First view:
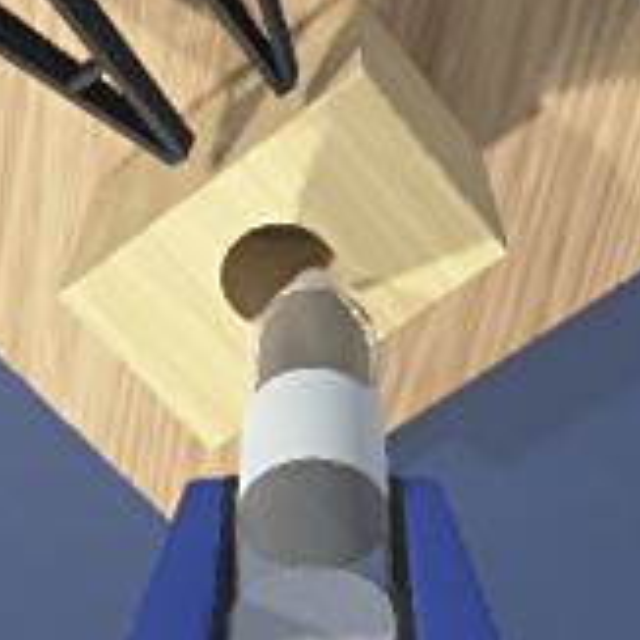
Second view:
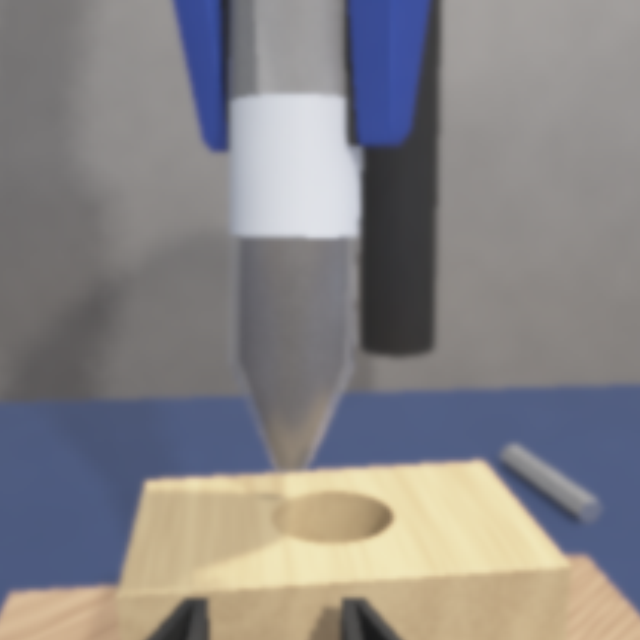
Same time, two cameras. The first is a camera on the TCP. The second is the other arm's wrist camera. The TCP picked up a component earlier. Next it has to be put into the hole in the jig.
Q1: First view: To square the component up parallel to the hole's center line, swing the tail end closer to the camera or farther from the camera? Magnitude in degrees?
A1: 4.8 degrees closer
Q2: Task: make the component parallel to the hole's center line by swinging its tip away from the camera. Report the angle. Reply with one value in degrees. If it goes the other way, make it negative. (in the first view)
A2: +4.8
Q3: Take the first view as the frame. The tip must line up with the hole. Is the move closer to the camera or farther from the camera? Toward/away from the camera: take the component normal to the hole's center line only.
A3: Farther
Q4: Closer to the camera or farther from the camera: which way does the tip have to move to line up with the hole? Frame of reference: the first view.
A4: Farther
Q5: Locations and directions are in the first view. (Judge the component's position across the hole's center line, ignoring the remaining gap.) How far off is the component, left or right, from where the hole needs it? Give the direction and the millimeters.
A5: 5.4 mm right
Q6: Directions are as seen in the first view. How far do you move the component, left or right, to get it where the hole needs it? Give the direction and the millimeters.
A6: 5.4 mm left
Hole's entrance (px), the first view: (280, 277)
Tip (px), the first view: (313, 280)
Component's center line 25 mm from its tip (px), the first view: (313, 374)
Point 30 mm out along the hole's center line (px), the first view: (276, 372)
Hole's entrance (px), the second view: (332, 515)
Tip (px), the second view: (290, 471)
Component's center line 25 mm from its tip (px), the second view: (292, 314)
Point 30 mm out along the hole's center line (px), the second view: (328, 334)
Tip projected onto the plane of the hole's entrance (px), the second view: (292, 516)
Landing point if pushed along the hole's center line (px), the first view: (313, 258)
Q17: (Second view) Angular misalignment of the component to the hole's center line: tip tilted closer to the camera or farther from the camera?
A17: Closer
